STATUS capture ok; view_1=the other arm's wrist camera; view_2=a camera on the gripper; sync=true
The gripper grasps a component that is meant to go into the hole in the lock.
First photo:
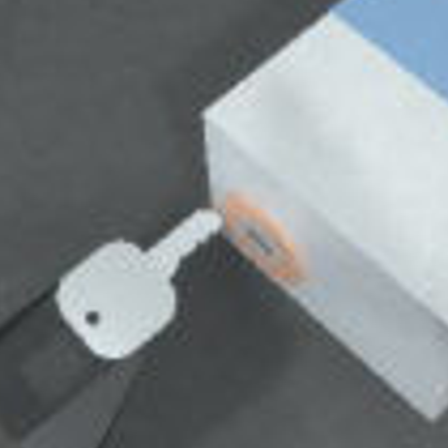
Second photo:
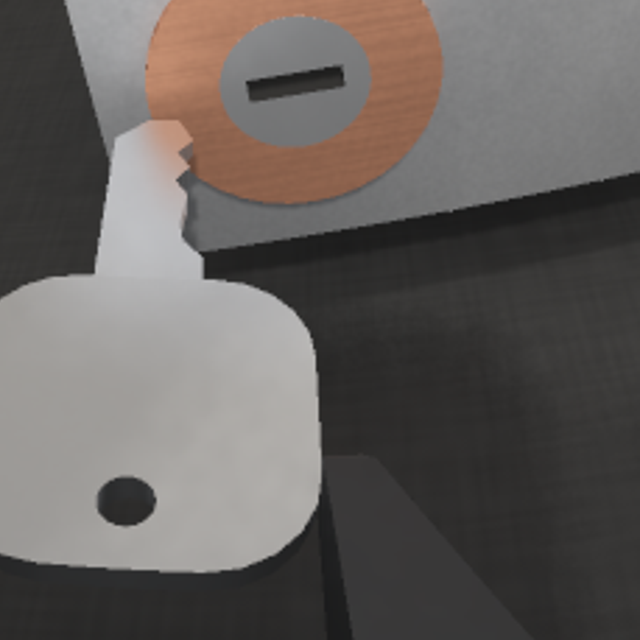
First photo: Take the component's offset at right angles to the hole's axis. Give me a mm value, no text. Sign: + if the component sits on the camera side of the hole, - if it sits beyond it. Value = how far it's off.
-6
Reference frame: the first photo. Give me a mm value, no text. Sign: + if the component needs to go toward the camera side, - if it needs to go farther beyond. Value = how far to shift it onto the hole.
6
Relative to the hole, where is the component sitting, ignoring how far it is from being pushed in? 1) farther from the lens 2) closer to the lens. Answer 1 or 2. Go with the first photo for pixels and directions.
1
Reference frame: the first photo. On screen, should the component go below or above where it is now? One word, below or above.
below
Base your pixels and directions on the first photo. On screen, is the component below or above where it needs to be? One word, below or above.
above
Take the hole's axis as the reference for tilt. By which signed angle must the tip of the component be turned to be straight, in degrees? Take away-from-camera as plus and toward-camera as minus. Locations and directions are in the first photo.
+6°
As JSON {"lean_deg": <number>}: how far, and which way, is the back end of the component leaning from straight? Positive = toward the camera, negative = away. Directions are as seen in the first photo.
{"lean_deg": -6}
